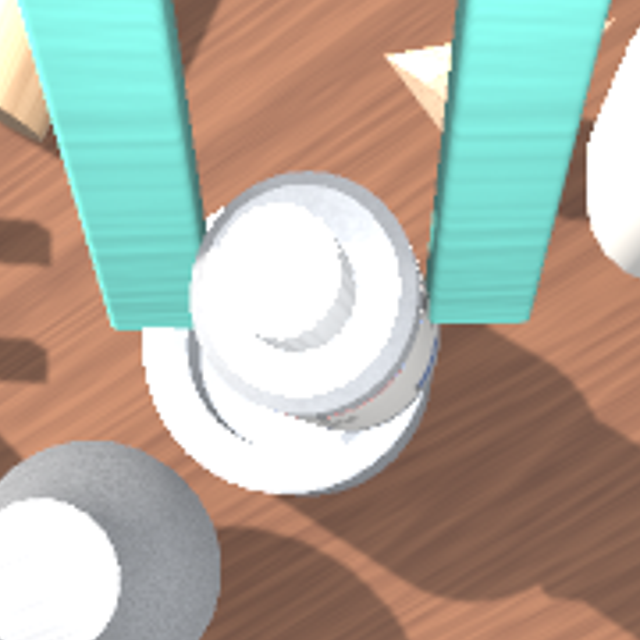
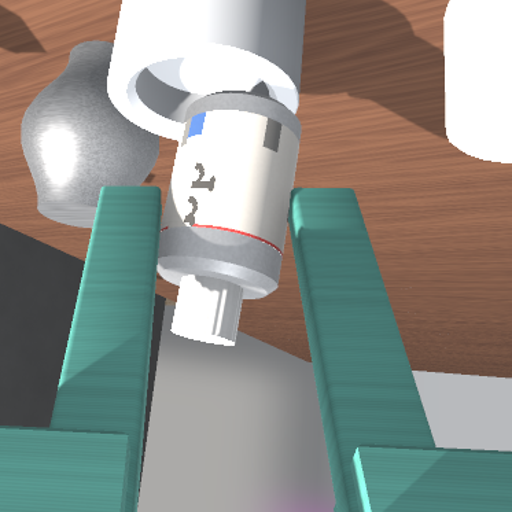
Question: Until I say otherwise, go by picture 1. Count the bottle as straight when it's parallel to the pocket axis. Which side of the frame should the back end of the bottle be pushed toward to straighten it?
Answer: Right
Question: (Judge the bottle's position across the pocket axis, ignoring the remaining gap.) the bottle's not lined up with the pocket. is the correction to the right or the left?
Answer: to the left
